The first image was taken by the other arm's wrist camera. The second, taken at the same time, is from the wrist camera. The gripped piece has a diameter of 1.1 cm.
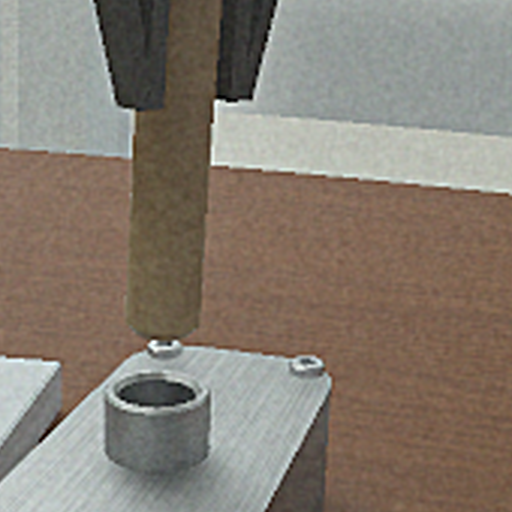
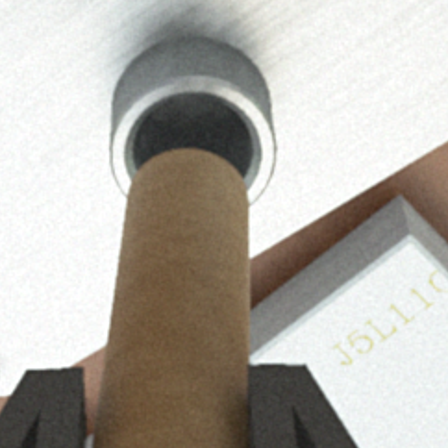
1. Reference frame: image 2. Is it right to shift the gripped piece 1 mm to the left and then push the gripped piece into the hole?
Not yet. That move goes the wrong way. Tilt the gripped piece's tail end 3° to the right, pivoting on its tip. Shift the gripped piece 1 mm to the right. Then guide it straight in.

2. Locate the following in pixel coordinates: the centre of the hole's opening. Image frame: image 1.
[156, 389]

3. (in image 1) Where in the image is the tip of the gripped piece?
[162, 332]

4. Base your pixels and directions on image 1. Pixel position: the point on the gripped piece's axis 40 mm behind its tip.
[177, 55]

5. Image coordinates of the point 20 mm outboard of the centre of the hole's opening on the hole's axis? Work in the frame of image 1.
[157, 259]

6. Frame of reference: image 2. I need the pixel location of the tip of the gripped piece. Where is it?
[188, 196]

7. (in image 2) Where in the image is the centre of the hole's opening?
[192, 155]

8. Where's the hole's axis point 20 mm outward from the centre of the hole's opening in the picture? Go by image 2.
[197, 263]

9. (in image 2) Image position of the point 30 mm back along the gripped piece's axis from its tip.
[174, 389]

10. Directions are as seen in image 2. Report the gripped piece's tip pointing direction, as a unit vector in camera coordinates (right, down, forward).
[0.06, -0.57, 0.82]

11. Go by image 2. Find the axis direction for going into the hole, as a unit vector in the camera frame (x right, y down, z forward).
[0.02, -0.57, 0.82]

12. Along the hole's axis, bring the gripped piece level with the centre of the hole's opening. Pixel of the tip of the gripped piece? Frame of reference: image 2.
[186, 151]

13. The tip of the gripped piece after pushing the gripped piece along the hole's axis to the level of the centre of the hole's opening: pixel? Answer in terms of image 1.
[161, 389]
